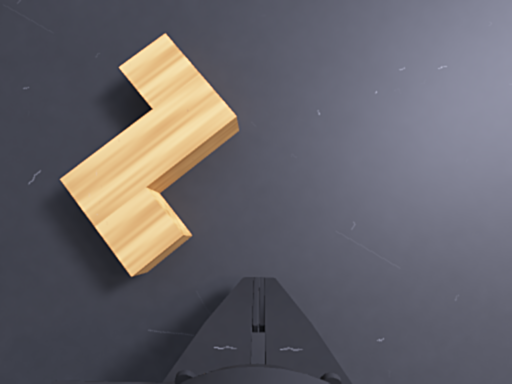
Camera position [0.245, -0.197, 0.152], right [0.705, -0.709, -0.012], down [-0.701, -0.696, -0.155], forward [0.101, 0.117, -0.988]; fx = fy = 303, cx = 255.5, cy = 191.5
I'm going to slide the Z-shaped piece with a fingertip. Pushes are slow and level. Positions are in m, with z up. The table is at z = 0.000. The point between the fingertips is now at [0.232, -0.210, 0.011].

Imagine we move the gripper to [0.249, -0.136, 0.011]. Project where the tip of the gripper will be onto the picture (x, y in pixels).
[175, 142]

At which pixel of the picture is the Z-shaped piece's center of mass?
[156, 153]

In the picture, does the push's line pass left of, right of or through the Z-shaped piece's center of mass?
Right of it

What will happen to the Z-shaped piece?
It slides, and turns counterclockwise by about 10° (seen from above).

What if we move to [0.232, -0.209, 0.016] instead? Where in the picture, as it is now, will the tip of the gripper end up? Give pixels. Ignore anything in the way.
[257, 279]

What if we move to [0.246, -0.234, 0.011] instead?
[319, 295]
